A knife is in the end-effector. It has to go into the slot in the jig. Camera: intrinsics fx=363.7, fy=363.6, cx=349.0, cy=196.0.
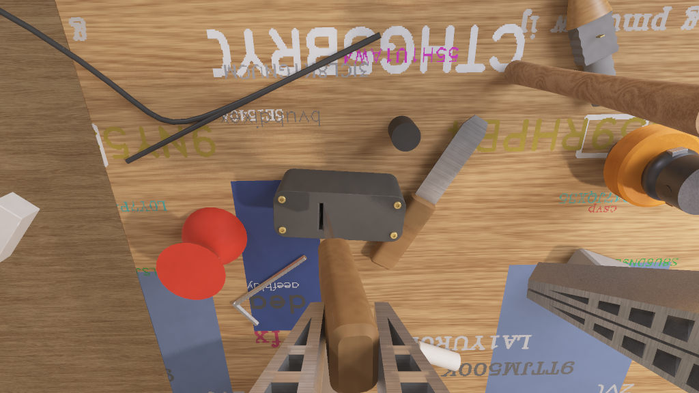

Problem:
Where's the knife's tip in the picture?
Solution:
[323, 213]
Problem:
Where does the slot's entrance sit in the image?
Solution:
[320, 217]
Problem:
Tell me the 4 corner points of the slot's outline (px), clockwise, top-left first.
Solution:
[319, 203], [323, 204], [322, 230], [318, 230]
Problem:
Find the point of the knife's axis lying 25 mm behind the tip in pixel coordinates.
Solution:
[326, 227]
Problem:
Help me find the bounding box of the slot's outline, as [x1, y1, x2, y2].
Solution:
[318, 203, 323, 230]
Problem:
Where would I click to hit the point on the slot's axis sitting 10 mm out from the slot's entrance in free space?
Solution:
[319, 225]
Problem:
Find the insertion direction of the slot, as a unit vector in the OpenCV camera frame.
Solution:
[-0.01, -0.40, 0.92]
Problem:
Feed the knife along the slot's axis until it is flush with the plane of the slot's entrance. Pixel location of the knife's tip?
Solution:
[325, 204]
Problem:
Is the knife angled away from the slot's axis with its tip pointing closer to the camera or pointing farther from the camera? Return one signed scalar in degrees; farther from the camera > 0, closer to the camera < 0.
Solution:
10
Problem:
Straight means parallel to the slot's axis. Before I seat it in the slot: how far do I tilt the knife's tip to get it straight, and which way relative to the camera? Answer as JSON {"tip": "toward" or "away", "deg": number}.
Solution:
{"tip": "toward", "deg": 10}
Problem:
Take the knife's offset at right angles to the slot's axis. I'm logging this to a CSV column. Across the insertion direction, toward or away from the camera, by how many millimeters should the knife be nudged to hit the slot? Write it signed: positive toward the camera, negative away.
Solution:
-9.1
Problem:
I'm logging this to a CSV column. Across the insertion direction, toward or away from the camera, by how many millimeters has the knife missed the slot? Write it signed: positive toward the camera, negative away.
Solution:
9.1
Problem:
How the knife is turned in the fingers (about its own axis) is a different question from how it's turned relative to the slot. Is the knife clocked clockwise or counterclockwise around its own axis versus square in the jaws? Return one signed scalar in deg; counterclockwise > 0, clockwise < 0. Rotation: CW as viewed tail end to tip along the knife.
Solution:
0
